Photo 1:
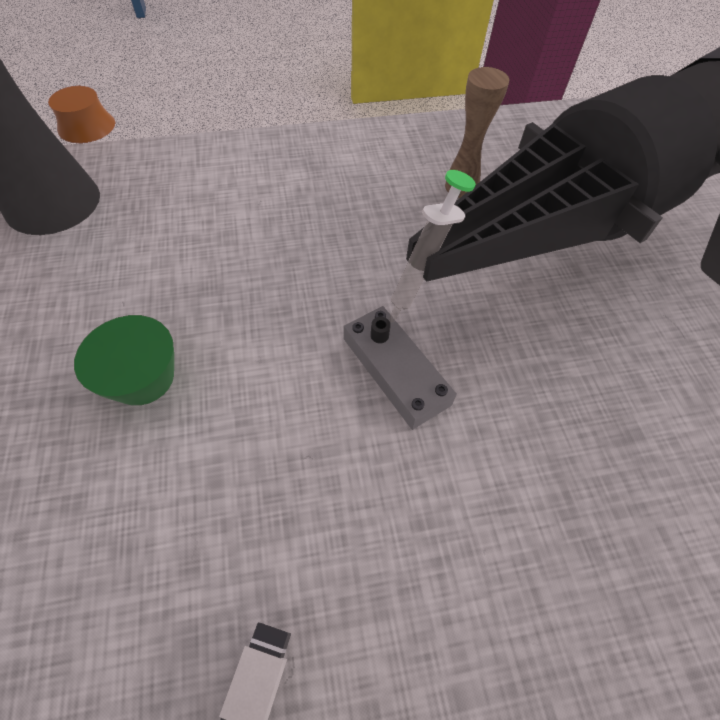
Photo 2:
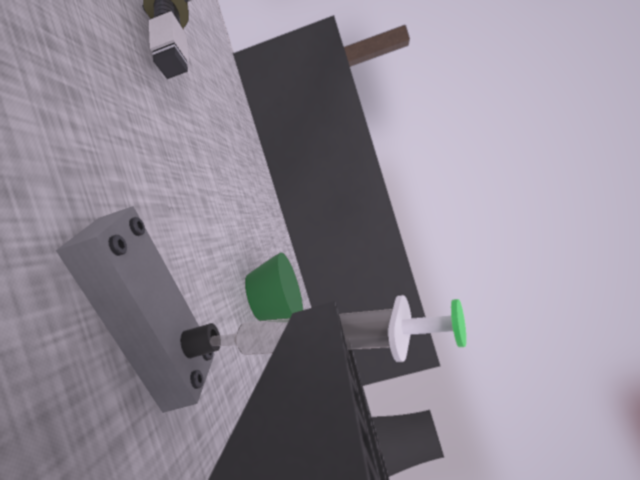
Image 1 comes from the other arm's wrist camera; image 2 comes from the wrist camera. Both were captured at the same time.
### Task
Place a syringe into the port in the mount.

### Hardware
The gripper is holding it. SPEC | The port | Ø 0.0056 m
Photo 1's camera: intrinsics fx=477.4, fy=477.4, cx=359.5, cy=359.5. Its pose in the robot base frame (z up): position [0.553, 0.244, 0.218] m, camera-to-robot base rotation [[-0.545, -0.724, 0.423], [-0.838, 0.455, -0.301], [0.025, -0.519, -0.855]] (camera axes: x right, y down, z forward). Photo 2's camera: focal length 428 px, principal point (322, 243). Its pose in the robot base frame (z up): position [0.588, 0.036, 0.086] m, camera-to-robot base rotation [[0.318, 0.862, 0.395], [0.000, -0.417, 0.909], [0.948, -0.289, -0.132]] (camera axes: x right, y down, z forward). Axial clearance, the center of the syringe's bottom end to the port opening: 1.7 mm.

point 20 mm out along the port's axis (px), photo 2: (269, 321)
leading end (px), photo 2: (213, 341)
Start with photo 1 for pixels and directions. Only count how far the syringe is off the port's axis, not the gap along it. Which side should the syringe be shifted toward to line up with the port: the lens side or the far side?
the lens side
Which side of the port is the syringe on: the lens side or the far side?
the far side
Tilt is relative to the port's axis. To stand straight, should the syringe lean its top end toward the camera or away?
toward
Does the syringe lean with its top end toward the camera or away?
away
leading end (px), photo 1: (391, 320)
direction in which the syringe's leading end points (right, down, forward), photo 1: [-0.29, 0.63, 0.72]
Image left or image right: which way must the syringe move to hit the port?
Image left
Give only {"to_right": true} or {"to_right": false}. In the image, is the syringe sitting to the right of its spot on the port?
{"to_right": true}
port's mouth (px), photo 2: (214, 336)
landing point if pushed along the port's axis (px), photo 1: (391, 322)
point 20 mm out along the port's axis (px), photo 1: (383, 299)
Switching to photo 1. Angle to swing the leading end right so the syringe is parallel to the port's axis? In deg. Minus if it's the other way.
14.0
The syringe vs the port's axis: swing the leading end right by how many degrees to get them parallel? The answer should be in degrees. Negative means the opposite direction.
14.0
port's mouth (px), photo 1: (380, 324)
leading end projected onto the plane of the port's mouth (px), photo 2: (208, 342)
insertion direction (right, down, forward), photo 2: [-0.95, 0.29, 0.13]
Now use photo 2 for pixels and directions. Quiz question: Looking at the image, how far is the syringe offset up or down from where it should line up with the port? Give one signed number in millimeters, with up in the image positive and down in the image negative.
-1.3 mm
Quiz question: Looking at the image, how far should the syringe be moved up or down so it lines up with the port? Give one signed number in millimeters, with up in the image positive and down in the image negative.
+1.3 mm
